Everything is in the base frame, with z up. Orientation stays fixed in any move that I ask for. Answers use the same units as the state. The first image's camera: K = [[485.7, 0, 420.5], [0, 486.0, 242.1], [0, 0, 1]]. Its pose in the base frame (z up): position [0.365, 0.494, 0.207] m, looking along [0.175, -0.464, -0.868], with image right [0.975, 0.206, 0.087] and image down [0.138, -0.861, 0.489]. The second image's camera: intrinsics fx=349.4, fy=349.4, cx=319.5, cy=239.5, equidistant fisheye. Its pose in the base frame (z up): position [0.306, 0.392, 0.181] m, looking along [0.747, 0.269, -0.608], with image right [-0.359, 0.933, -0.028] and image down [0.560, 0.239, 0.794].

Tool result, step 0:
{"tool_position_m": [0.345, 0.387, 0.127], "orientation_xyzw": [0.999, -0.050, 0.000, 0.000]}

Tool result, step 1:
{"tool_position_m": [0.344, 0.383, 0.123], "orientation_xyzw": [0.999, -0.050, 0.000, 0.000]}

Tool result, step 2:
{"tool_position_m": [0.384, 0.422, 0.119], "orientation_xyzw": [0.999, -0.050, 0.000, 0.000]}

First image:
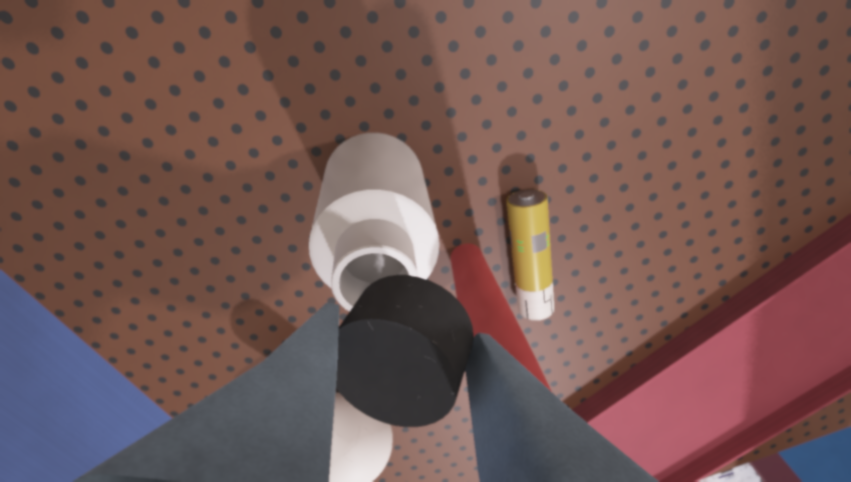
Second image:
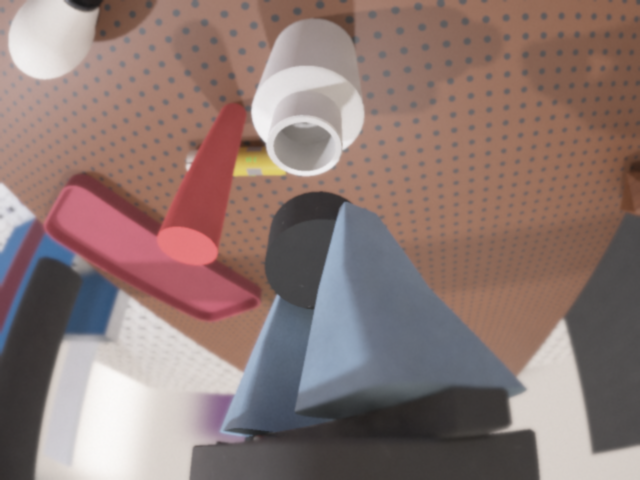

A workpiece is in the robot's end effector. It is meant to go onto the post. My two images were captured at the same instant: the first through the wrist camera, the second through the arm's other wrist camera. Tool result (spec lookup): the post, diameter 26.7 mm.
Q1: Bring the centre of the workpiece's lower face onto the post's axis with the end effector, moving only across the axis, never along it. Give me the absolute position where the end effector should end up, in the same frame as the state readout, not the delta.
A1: [0.376, 0.413, 0.119]
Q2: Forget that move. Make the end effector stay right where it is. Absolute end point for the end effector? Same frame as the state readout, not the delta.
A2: [0.384, 0.422, 0.119]
